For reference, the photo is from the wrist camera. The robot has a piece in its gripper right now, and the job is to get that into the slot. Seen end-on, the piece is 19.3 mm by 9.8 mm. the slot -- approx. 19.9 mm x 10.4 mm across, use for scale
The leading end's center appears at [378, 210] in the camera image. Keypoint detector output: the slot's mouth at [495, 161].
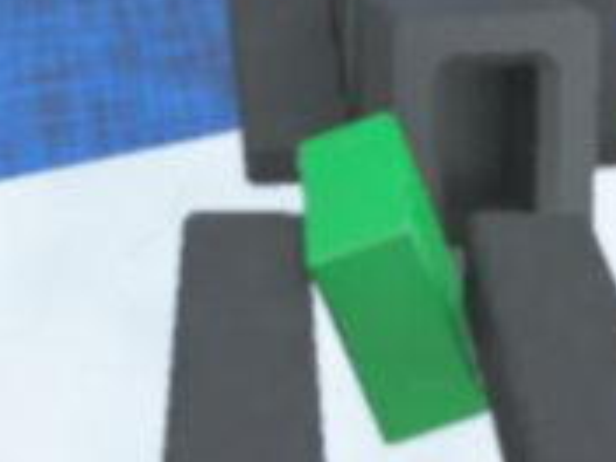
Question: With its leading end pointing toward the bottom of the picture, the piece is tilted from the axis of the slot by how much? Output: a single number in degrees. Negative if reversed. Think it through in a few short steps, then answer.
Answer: Leading end at [378, 210]
20 mm back along its center line: [395, 313]
If it were straight, that would be at [431, 285]
The difference has a component of 27.3 px toward the bottom of the picture
At about 11.07 px/mm, that's 27.3 / 11.07 = 2.5 mm
Its tail end leans asin(2.5 / 20) = 7° that way, so its leading end points toward the top of the picture
Final answer: -7
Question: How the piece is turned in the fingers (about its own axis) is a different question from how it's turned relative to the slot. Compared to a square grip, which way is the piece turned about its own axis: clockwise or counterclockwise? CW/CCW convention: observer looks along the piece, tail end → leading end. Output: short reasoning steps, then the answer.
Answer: Across its leading end, its midline runs from [337, 225] to [419, 195]
Square in the fingers, that would run from [334, 210] to [422, 210]
So it's rolled about 22° counterclockwise
Final answer: counterclockwise
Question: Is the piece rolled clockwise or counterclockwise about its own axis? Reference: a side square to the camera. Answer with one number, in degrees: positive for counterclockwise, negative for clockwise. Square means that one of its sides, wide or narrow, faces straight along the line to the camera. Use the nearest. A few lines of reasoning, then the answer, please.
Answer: Across its leading end, its midline runs from [337, 225] to [419, 195]
Square to the camera, that would run from [335, 217] to [421, 203]
So it's rolled about 12° counterclockwise
Final answer: +12
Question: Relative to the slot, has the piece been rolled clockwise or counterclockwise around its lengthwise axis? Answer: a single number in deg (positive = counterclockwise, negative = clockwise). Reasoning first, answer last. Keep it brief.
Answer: Across its leading end, its midline runs from [337, 225] to [419, 195]
Matched to the slot, that would run from [334, 210] to [422, 210]
So it's rolled about 22° counterclockwise
Final answer: +22
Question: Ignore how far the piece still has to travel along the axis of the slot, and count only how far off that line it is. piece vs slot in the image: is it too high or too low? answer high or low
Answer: low
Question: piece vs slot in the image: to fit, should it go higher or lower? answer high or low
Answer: high
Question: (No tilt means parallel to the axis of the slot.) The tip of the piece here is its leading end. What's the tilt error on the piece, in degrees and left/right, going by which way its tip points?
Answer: 9° right
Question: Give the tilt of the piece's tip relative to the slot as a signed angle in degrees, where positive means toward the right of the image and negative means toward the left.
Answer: +9°
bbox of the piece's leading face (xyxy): [303, 115, 451, 302]
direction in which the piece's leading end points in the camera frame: [0.02, -0.25, 0.97]
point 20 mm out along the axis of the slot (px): [559, 224]
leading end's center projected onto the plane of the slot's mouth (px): [354, 177]
